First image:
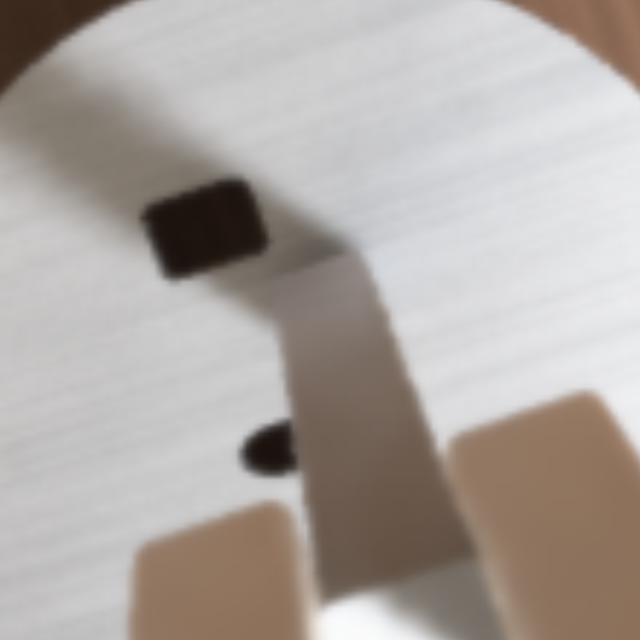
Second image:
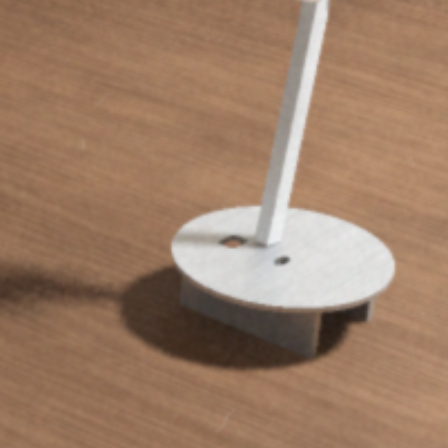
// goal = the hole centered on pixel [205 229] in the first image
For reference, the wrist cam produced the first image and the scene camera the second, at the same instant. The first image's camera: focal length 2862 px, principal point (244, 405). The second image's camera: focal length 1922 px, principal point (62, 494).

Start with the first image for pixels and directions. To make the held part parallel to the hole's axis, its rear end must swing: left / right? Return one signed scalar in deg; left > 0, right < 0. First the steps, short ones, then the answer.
Leading end at (326, 296)
50 mm back along its center line: (369, 457)
If it were straight, that would be at (243, 497)
The difference has a component of 124.7 px right
At about 17.68 px/mm, that's 124.7 / 17.68 = 7.1 mm
Its rear end leans asin(7.1 / 50) = 8° that way, so its leading end points left
Final answer: +8

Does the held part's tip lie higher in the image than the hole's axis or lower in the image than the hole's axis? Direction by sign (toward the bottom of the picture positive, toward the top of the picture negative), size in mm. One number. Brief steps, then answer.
Leading end at (326, 296), hole at (205, 229)
Gap along the axis ≈ 0.7 mm
Pushed straight in, it lands at (327, 294)
Its miss has a component of 61.8 px toward the bottom of the picture
Scale that way ≈ 13.32 px/mm
Offset = 61.8 / 13.32 = 4.6 mm
Final answer: +4.6

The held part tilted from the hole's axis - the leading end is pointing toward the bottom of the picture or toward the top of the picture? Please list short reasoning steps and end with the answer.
Leading end at (326, 296)
50 mm back along its center line: (369, 457)
If it were straight, that would be at (243, 497)
The difference has a component of 41.9 px toward the top of the picture
At about 17.0 px/mm, that's 41.9 / 17.0 = 2.5 mm
Its rear end leans asin(2.5 / 50) = 3° that way, so its leading end points toward the bottom of the picture
Final answer: Down

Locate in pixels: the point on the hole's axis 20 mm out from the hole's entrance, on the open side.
(164, 290)

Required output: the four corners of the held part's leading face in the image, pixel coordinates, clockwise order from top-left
(266, 281), (364, 246), (386, 311), (289, 346)

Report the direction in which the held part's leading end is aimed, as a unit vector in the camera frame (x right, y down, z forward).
[-0.02, -0.22, 0.98]

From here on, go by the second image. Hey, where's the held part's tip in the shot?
(267, 240)

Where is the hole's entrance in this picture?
(233, 241)

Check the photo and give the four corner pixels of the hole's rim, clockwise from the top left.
(216, 243), (233, 234), (249, 240), (233, 249)

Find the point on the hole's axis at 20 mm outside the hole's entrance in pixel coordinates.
(239, 180)

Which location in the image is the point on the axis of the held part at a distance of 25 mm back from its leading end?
(283, 160)

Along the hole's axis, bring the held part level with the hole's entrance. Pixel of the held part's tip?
(266, 242)

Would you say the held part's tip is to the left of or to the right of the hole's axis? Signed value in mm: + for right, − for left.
+10.0

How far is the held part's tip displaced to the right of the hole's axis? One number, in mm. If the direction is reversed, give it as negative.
+10.0
